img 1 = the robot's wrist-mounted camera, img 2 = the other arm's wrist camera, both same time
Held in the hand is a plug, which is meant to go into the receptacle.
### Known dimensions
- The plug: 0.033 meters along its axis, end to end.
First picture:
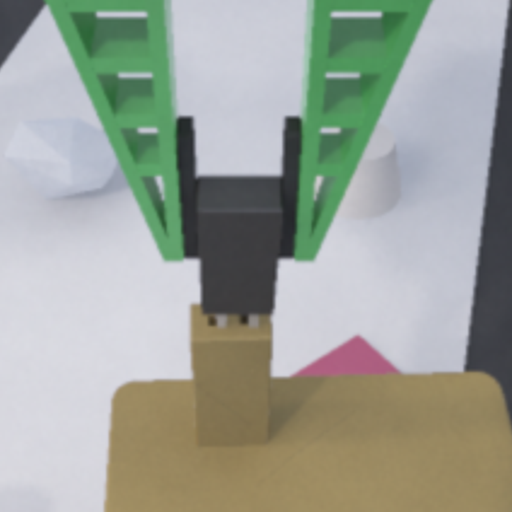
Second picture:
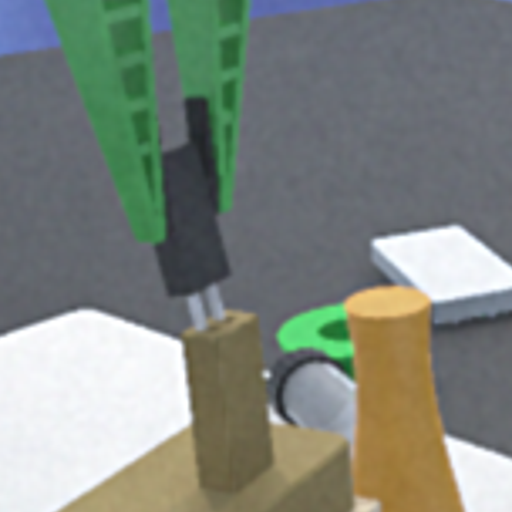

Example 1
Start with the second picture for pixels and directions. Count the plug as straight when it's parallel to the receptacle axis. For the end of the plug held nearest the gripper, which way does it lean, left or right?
left
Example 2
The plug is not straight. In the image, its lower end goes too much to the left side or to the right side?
right
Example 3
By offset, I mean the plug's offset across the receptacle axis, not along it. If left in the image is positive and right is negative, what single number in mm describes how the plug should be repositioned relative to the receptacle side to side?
-1.6 mm
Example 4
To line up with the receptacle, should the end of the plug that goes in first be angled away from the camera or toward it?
away
